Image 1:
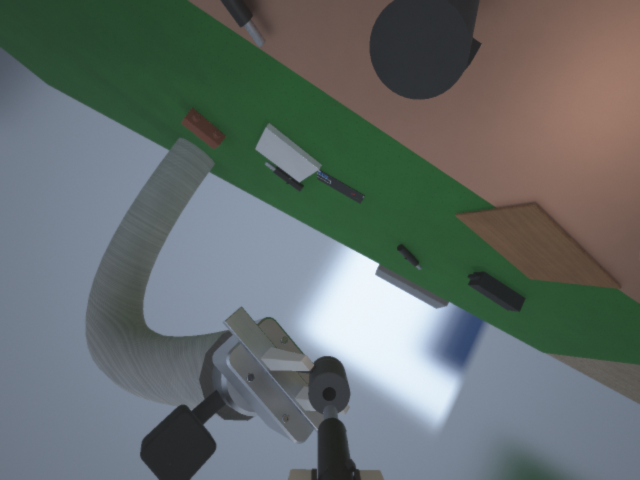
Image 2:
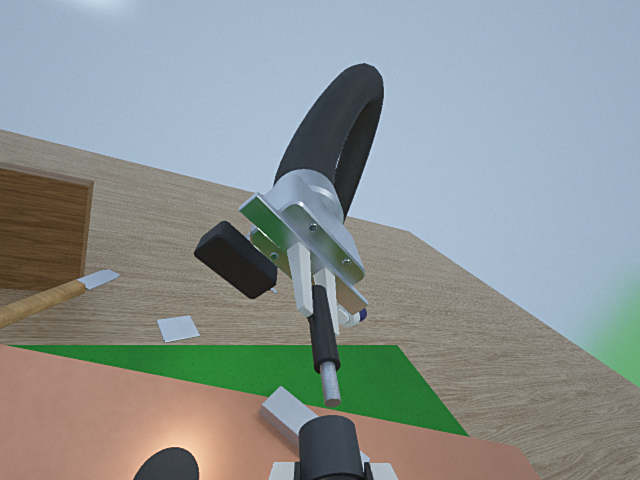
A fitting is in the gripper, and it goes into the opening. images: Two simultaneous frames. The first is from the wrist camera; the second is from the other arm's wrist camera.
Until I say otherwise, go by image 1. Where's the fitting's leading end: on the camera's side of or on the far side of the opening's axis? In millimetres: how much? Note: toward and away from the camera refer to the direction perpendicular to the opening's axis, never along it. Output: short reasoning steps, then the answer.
Image 1: tip at (330, 411), opening at (329, 394)
Image 2: tip at (332, 403), opening at (326, 430)
Let g be the gap along the axis, d the offset away from image 1's camera, and s the offset to the right in image 1
s ≈ -0.3 mm
In image 1 it looks 6.7 mm out along the axis: 0.42 g + 0.91 d = 6.7
In image 2 it looks 7.9 mm out along the axis: 0.9 g + 0.2 d - 0.39 s = 7.9
Solving: g = 7.8 mm, d = 3.8 mm
Final answer: Far side, 3.8 mm

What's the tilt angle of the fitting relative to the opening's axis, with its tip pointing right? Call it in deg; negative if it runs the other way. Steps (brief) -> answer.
Tip at (330, 411)
30 mm back along its center line: (333, 459)
If it were straight, that would be at (334, 460)
The difference has a component of 0.7 px left
At about 3.05 px/mm, that's 0.7 / 3.05 = 0.2 mm
Its tail end leans asin(0.2 / 30) = 0° that way
Final answer: 0
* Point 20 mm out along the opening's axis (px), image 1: (331, 418)
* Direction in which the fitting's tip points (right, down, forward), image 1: [-0.01, 0.06, 1.00]
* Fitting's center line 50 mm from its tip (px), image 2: (318, 305)
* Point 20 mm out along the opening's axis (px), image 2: (321, 376)
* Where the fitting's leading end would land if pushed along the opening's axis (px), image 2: (335, 425)
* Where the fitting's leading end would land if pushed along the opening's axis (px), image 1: (329, 402)

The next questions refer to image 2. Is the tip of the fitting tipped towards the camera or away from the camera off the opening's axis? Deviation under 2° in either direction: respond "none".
none
